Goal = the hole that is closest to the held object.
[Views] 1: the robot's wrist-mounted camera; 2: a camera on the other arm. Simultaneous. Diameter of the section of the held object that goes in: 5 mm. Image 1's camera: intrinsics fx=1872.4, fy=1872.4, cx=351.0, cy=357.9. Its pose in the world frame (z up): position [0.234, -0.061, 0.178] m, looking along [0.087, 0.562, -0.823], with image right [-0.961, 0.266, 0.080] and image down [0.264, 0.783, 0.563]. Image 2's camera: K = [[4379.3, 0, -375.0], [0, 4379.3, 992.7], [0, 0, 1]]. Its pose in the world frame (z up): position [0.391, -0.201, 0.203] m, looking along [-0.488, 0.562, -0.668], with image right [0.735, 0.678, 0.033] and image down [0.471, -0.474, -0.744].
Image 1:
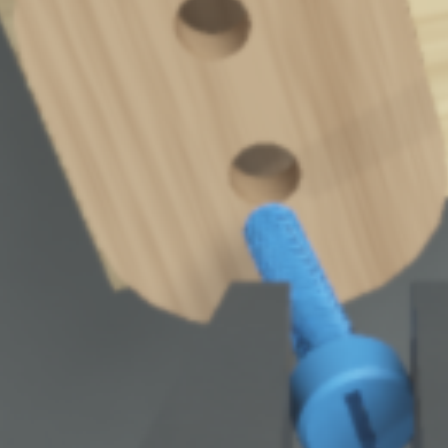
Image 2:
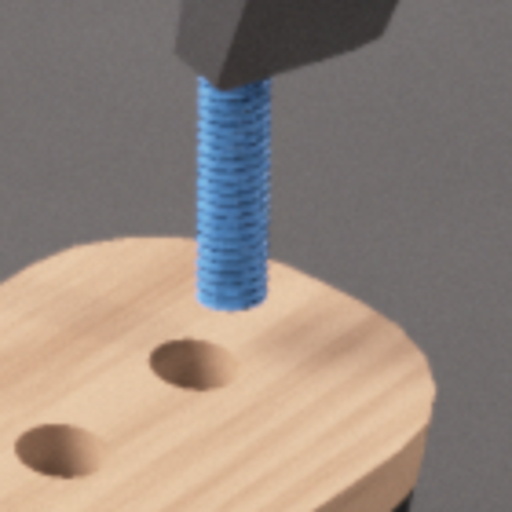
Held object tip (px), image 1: (270, 227)
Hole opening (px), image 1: (264, 175)
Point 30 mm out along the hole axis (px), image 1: (281, 370)
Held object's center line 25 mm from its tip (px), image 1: (346, 391)
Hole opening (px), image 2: (194, 364)
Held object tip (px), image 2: (231, 298)
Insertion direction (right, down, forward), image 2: [-0.03, 0.74, 0.67]
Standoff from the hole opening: 4.4 mm
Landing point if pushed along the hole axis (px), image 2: (223, 352)
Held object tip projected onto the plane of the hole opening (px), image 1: (267, 202)
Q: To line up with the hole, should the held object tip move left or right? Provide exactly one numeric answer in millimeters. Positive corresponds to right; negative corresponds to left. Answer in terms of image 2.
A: -1.9
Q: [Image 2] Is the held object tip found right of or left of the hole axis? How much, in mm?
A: Right, 1.9 mm
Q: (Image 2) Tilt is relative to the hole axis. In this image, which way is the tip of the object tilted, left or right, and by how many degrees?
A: Right, 6.9 degrees
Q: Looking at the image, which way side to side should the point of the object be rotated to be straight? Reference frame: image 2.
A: Left
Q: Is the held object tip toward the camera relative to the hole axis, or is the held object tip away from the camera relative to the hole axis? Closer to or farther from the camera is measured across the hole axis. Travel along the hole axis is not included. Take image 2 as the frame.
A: Away
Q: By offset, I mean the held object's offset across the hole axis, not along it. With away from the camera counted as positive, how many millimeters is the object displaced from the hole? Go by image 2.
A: 2.0 mm
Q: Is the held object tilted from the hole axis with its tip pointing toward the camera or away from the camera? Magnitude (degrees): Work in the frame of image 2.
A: Toward, 8.4°
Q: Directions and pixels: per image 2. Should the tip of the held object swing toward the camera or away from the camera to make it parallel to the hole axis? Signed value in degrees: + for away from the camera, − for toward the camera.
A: 8.4
